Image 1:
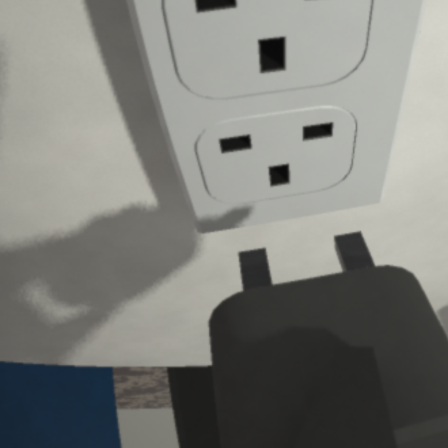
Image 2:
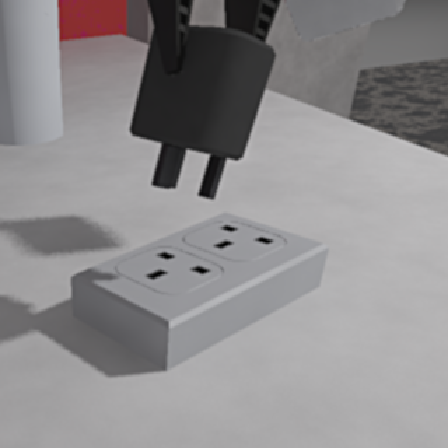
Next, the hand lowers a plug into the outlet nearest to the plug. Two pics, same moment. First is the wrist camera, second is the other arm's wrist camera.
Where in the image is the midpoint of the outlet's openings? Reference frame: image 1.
(278, 159)
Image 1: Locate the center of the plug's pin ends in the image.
(303, 275)
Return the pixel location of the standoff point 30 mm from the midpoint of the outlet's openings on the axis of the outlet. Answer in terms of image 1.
(299, 255)
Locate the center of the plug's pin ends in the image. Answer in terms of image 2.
(172, 189)
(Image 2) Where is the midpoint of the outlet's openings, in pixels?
(168, 269)
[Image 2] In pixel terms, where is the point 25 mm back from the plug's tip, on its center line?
(190, 124)
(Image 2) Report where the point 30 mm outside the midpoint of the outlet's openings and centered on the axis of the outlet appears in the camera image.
(171, 203)
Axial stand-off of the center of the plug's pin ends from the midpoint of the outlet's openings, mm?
36 mm
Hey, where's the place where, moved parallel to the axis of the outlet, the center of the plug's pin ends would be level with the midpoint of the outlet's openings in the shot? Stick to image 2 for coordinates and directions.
(167, 269)
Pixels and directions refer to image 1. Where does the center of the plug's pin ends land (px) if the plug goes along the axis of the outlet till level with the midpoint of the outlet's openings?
(278, 159)
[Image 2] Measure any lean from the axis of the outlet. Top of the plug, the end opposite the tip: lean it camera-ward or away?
Camera-ward
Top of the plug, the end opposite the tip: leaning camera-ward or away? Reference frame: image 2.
Away
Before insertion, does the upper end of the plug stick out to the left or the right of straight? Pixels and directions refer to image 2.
right
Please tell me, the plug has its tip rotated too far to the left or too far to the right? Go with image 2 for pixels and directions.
Too far to the left.
